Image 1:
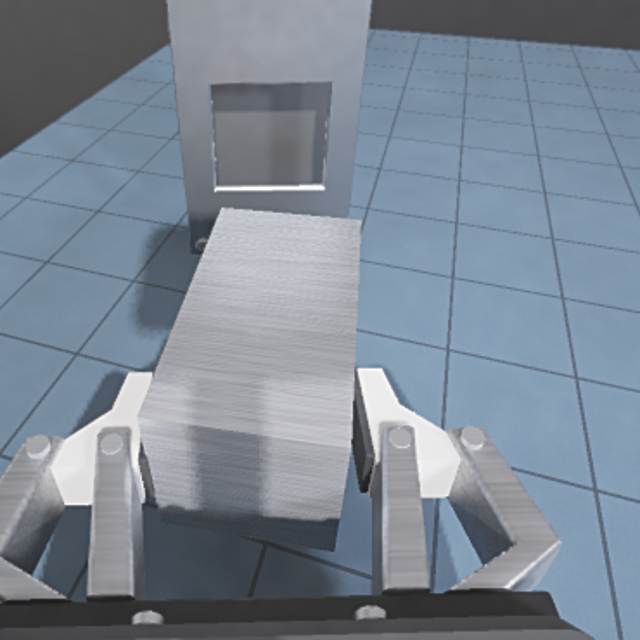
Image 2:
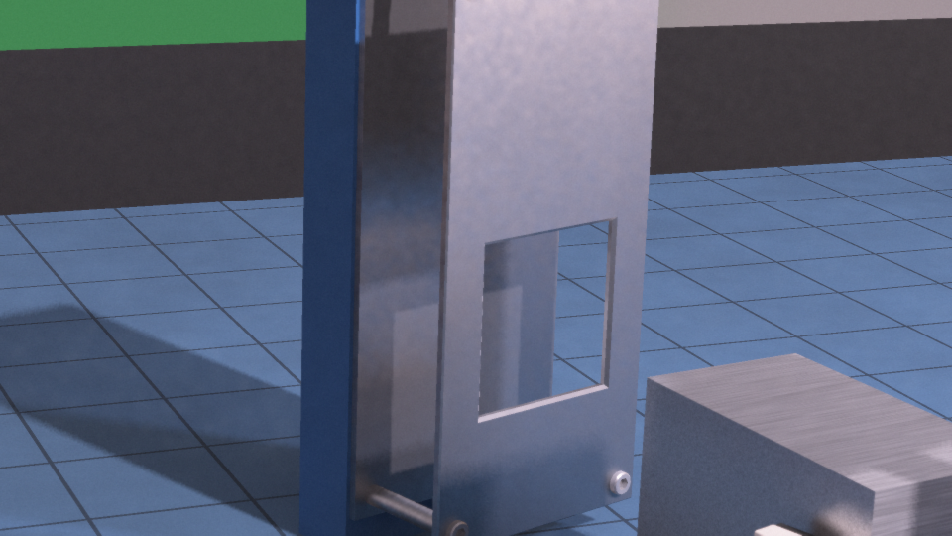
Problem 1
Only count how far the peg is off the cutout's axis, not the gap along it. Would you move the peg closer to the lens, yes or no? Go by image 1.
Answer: Yes

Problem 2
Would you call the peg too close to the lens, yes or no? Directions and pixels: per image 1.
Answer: No

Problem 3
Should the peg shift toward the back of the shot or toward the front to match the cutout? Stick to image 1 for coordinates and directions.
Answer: Toward the front

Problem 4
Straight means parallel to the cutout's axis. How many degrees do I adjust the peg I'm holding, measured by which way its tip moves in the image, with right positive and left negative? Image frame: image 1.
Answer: -11°

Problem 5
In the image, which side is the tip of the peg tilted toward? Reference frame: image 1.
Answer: Right

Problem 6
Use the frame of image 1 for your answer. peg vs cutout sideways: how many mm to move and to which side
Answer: 2.5 mm, left

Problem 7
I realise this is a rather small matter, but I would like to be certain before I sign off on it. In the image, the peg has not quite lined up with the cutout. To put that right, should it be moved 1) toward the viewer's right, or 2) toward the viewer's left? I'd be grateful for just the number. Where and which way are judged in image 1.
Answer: 2

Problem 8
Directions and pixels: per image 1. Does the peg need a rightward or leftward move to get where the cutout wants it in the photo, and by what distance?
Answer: Leftward, 2.5 mm
